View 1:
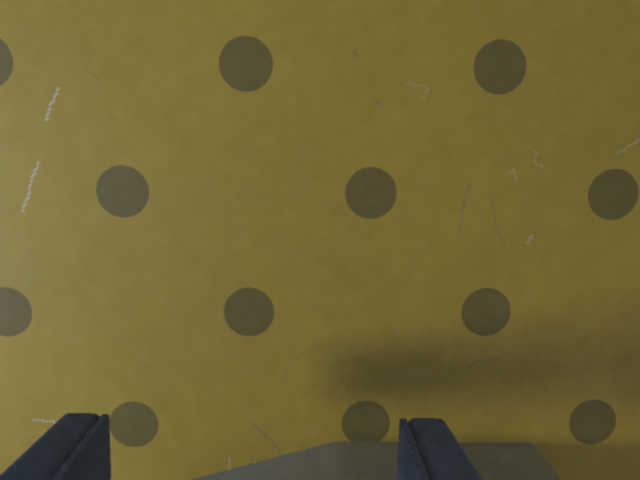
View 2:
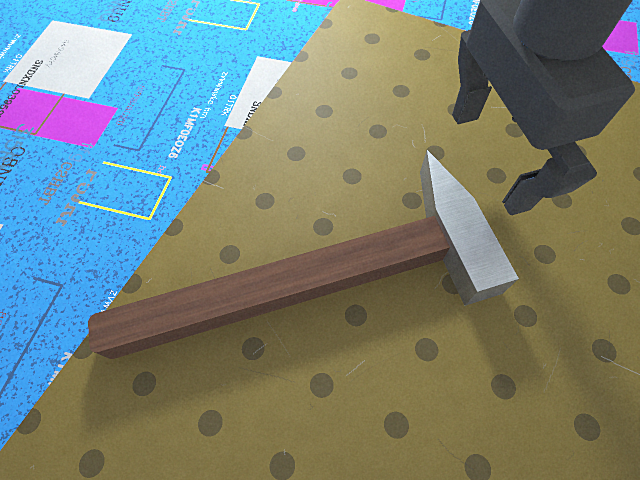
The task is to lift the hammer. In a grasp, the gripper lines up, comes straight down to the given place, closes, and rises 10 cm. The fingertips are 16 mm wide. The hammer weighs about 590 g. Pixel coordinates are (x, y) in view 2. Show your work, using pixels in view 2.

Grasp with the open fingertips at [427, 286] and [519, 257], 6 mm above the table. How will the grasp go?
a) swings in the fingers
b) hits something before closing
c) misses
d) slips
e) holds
Way in: clear.
The fingers overlap it by 22 mm from their tips.
Width at the pads: 27 mm
Once gripped, the pads press on it head-on.
Weight: about 590 g
Center of mass: [438, 241], 30 mm horizontally from the middle of where it's gripped
The pads can hold that.
Answer: e
